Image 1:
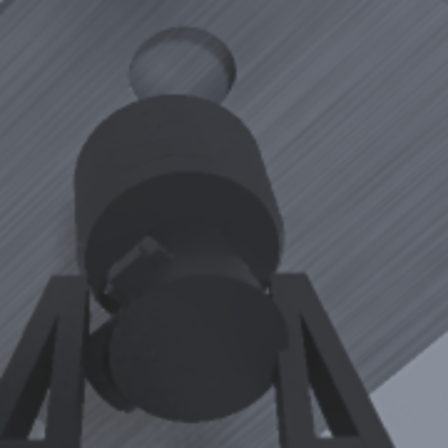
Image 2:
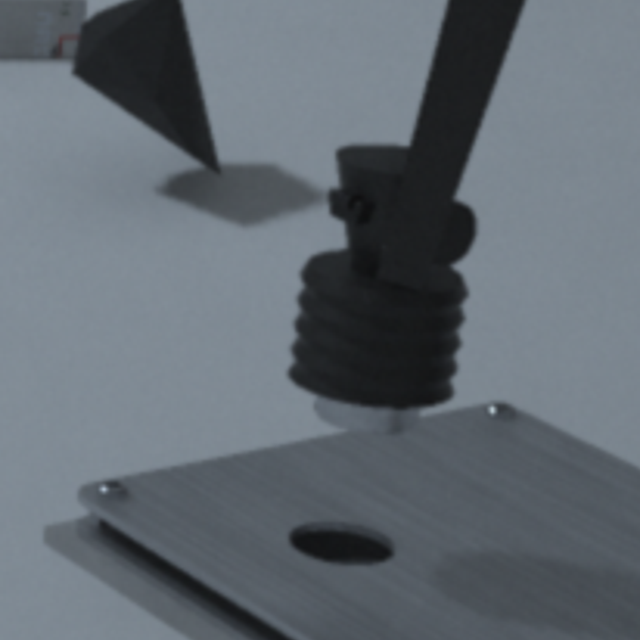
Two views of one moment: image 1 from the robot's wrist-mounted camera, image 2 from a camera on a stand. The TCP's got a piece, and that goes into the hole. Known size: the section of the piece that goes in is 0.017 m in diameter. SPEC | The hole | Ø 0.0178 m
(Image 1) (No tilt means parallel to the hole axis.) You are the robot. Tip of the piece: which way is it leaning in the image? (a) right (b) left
b
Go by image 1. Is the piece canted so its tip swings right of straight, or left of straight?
Left
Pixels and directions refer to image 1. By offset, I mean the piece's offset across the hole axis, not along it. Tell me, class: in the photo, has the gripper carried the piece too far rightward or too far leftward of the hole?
It has carried it too far leftward.
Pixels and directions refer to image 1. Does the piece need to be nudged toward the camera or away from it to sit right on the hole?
Toward it
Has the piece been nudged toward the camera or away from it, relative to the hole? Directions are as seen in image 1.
Away from it
